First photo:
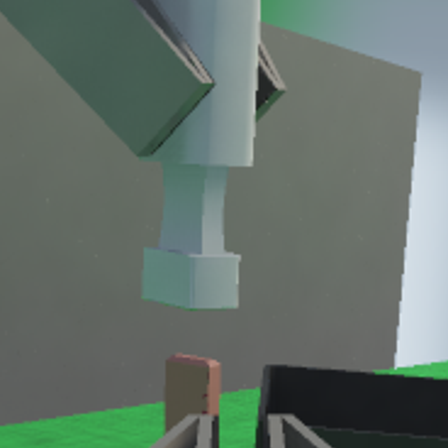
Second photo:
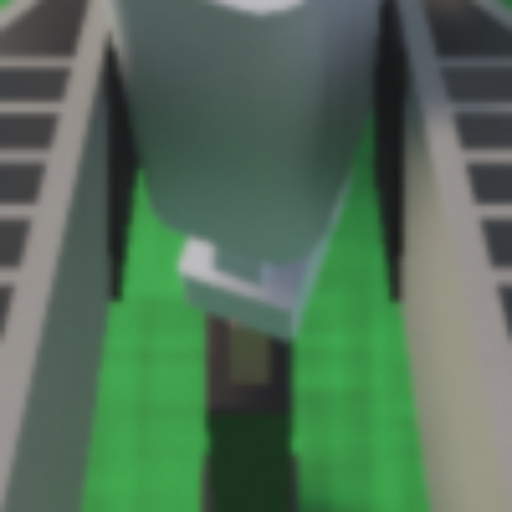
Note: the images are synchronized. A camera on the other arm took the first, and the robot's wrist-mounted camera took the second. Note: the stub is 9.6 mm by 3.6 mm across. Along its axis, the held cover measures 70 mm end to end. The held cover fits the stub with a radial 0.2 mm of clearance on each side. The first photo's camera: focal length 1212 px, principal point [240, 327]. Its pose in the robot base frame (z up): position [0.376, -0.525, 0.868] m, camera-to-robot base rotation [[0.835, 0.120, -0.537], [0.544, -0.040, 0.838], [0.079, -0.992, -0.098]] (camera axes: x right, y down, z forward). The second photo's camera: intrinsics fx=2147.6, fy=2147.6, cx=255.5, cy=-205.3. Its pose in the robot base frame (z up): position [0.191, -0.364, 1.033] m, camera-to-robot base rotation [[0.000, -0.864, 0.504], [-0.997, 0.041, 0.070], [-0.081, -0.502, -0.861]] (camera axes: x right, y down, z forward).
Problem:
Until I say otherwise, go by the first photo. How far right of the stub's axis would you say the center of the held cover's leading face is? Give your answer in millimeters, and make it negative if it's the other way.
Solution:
-1.1

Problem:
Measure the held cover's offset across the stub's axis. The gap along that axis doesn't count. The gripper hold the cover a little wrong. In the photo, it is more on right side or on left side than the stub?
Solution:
Left side

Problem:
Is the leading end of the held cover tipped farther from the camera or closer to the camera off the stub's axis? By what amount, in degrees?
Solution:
closer, 1°

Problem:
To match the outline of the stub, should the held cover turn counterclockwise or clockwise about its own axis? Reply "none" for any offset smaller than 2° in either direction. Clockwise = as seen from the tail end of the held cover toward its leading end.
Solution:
counterclockwise

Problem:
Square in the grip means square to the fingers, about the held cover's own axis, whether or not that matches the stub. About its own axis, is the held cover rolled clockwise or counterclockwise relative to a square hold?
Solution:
clockwise

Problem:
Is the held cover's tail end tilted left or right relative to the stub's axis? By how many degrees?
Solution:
right, 1°

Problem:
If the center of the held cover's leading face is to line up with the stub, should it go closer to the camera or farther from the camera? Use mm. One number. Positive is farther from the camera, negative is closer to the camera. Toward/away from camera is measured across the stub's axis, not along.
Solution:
1.5

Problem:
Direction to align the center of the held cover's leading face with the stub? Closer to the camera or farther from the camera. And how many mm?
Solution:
farther, 1.5 mm
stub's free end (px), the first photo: [193, 357]
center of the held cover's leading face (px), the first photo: [188, 303]
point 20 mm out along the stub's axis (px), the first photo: [196, 245]
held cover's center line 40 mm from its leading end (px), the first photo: [199, 72]
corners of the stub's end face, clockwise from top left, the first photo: [172, 355], [178, 353], [213, 359], [208, 361]
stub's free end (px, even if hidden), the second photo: [249, 273]
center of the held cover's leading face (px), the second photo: [269, 239]
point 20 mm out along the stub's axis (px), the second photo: [248, 199]
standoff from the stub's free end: 9.9 mm
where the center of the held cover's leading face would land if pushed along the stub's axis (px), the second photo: [269, 273]
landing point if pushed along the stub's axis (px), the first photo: [187, 358]
